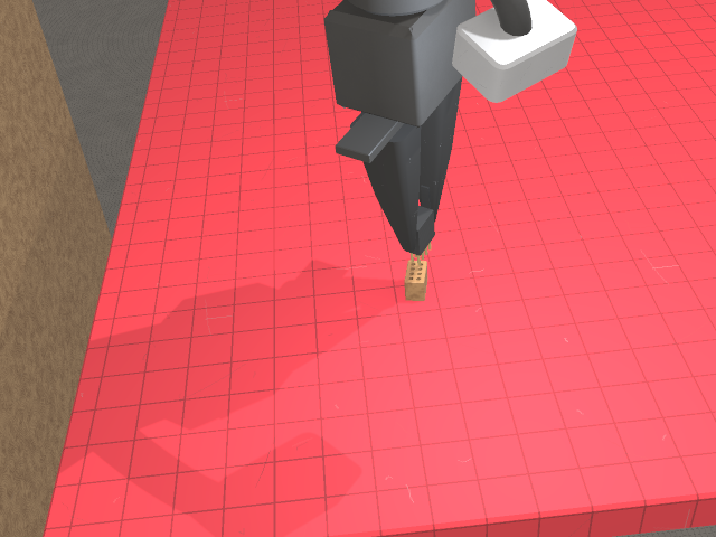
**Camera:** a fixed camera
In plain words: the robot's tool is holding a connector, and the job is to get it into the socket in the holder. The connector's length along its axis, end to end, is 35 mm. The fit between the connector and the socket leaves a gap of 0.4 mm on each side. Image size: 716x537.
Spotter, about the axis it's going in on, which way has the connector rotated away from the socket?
Clockwise

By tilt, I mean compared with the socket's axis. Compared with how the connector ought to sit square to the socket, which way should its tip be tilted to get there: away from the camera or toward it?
Toward it

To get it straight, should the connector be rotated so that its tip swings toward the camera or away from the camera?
Toward the camera

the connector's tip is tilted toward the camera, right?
no

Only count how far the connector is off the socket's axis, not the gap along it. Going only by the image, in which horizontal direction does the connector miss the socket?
Rightward
